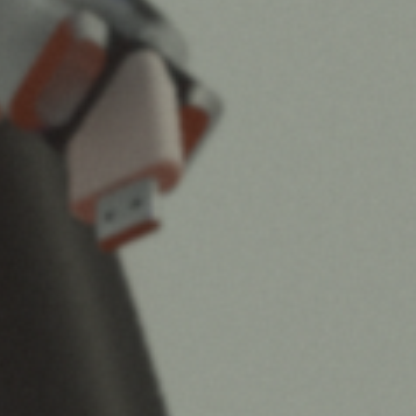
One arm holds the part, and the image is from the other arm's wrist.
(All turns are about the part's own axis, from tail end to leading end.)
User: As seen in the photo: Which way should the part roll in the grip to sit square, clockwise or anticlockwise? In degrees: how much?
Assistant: 18° anticlockwise
